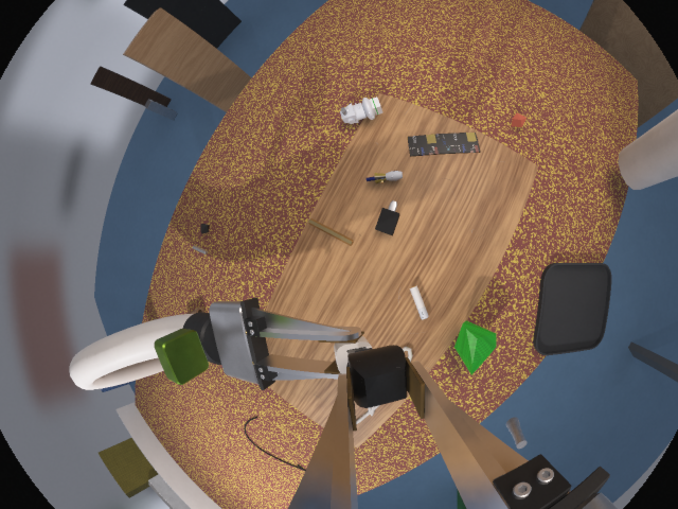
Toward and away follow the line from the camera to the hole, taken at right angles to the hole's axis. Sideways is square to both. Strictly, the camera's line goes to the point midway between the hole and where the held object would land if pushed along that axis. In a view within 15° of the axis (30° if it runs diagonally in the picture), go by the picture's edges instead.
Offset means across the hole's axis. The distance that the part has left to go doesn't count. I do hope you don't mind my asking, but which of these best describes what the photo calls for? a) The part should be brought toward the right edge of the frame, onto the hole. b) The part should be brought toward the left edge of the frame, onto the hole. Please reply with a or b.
b

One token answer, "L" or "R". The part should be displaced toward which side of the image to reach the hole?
L

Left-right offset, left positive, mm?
-4.4 mm
